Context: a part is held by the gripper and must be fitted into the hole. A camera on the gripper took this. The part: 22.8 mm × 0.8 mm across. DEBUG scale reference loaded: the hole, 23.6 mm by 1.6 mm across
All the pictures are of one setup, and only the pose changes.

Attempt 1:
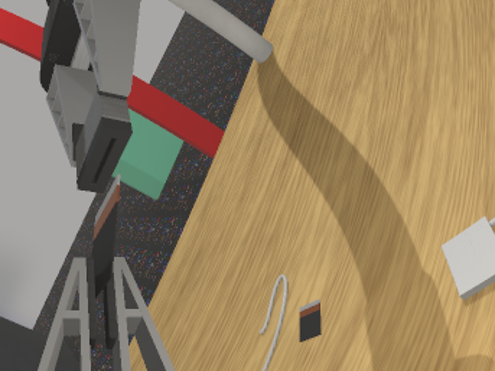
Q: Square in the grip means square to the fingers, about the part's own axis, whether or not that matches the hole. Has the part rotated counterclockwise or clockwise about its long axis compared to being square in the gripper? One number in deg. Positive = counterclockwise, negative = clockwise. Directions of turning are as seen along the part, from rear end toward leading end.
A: -13.2
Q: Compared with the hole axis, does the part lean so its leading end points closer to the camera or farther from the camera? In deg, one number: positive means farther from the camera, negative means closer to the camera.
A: -0.4
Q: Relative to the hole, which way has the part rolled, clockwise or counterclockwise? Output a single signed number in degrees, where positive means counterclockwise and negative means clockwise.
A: +0.4
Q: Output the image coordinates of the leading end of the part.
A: (107, 196)
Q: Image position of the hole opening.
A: (102, 162)

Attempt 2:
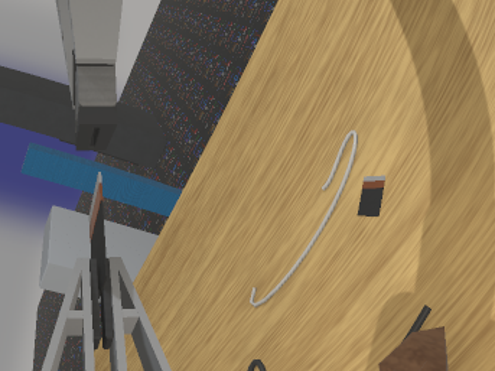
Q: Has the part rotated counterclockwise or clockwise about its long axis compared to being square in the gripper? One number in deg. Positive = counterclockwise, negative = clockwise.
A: -4.5
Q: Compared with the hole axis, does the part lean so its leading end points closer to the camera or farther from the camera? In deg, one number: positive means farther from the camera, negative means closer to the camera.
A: +30.4
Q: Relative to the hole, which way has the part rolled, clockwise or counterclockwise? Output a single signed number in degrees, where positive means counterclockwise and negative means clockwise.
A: -4.5
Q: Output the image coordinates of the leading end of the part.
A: (94, 195)
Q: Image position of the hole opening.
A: (94, 138)

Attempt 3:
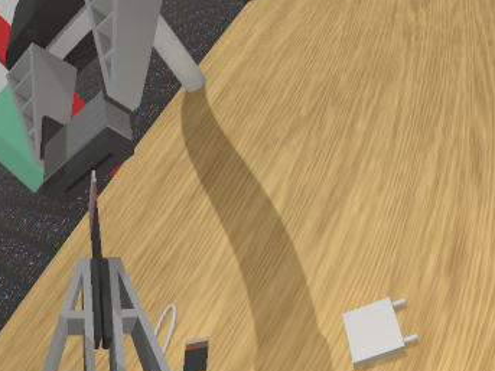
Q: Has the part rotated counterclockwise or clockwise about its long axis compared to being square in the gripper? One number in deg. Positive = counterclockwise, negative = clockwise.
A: -0.1
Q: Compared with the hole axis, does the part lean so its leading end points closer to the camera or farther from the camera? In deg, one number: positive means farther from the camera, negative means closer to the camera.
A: -5.1
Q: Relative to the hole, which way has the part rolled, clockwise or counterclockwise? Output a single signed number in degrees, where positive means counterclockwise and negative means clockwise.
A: +36.6
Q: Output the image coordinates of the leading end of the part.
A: (91, 192)
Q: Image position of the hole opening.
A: (86, 175)

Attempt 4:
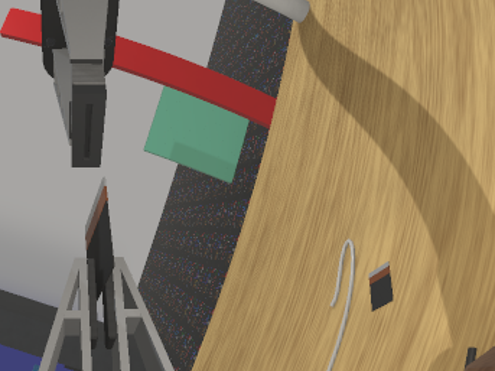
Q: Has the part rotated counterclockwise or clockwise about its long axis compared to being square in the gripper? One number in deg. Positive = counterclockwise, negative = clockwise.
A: -12.1
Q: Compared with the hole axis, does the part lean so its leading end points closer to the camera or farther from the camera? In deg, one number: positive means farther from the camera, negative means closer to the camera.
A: +6.8
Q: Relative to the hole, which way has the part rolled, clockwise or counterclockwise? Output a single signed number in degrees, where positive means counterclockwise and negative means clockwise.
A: -12.1
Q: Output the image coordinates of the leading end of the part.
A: (94, 203)
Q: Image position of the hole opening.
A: (87, 133)

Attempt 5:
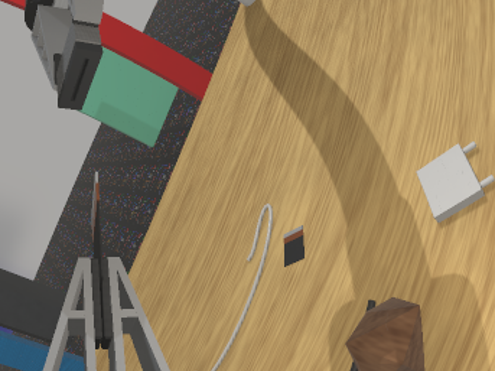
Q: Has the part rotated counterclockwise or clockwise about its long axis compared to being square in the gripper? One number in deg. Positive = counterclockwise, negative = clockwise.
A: 0.0
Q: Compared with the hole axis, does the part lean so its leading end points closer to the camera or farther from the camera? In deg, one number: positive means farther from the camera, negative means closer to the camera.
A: +4.5
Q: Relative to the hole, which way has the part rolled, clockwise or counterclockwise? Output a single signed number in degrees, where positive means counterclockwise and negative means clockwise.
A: +12.6
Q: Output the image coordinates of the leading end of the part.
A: (94, 195)
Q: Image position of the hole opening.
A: (79, 81)

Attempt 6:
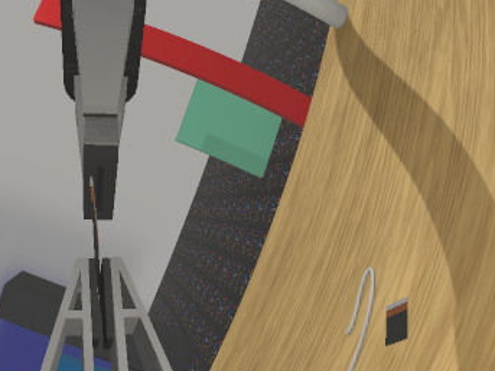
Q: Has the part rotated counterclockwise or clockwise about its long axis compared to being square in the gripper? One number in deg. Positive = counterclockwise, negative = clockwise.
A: +6.8
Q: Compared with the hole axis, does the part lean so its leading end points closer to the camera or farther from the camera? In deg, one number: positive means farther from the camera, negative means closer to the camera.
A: +10.4
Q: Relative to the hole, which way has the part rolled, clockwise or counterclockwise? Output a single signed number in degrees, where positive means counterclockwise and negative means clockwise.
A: +5.2
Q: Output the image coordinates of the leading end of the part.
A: (94, 204)
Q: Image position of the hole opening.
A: (99, 191)

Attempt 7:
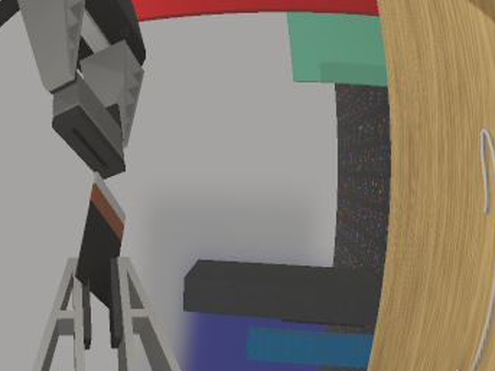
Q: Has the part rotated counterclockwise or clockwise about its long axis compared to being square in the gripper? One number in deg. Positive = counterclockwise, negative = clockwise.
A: +27.6
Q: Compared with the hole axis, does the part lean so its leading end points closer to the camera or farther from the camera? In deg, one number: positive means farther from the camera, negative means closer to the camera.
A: -1.3
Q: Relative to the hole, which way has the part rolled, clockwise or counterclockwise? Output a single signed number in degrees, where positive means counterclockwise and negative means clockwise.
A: -5.4
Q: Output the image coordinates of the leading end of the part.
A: (111, 195)
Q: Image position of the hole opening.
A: (91, 150)

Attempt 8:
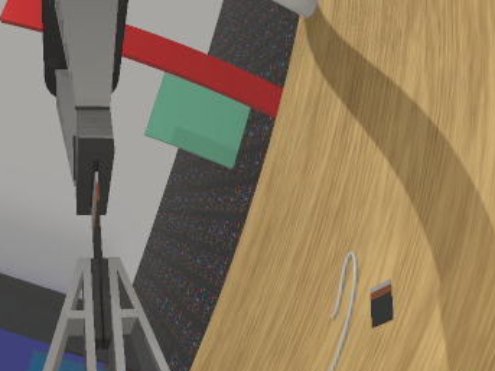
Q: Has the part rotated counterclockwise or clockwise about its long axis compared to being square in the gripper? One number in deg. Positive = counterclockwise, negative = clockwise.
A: 0.0
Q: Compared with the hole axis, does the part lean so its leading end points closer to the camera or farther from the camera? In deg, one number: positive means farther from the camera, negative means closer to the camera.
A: 0.0
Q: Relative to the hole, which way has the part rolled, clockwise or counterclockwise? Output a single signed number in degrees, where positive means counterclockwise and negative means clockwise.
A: 0.0
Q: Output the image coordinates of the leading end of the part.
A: (94, 195)
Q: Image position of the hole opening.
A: (93, 186)
